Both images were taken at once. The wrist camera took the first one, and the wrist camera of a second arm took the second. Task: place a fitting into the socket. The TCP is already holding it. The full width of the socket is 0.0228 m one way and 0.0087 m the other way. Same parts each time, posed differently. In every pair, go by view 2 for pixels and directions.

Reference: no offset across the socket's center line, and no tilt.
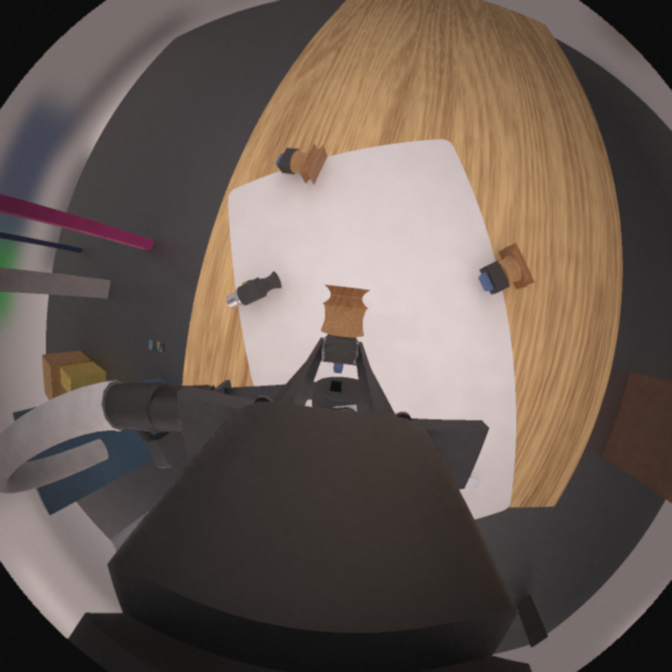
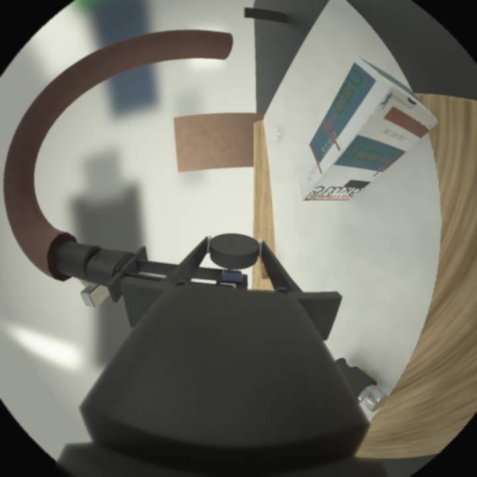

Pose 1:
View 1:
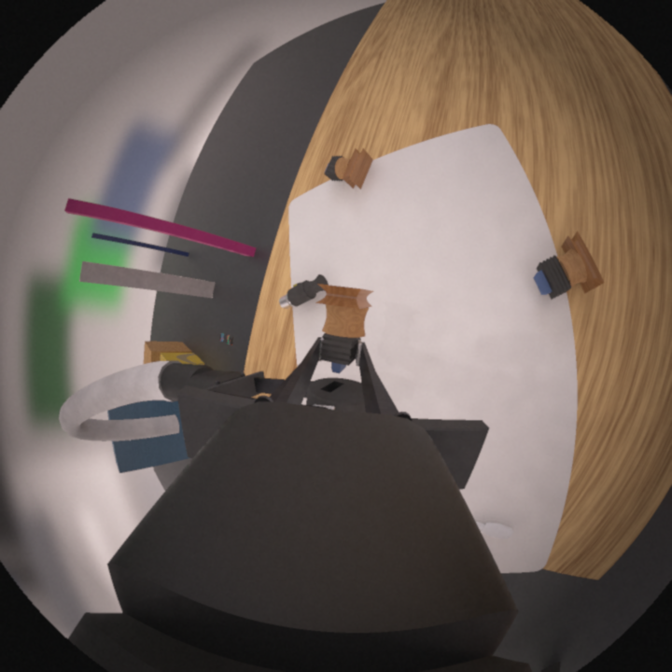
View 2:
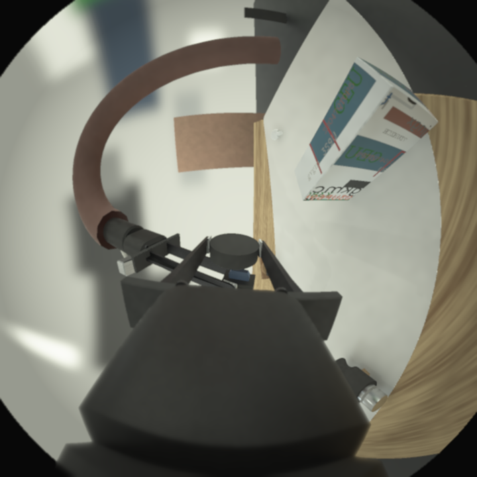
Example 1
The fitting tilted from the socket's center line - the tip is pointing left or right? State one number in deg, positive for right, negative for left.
0
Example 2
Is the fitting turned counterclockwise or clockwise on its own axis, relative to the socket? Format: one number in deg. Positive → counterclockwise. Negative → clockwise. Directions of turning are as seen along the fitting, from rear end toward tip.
10
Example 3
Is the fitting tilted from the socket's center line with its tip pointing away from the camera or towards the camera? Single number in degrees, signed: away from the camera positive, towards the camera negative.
0
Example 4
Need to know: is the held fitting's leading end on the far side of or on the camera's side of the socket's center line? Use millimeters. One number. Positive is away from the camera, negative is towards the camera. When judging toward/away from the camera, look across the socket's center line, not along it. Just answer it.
1
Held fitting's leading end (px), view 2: [239, 270]
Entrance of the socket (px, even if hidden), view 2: [233, 260]
